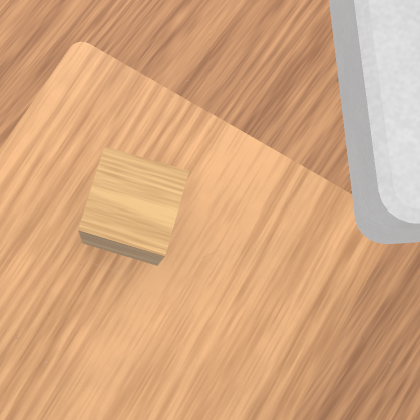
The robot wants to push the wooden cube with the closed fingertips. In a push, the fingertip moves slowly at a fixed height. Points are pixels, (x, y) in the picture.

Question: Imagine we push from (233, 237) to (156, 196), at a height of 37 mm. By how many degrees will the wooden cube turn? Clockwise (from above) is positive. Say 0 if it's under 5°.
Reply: -23
